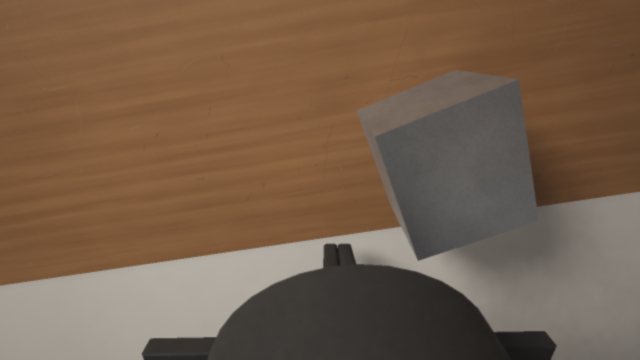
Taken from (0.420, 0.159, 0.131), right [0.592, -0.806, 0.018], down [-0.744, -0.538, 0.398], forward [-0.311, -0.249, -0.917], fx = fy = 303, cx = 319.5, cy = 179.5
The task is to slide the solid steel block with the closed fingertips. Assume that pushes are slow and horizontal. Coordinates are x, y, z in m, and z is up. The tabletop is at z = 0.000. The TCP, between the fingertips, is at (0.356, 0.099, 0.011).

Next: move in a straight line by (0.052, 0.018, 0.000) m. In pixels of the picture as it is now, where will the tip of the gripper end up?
(379, 141)

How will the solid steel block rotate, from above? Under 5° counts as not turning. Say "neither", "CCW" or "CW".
CW
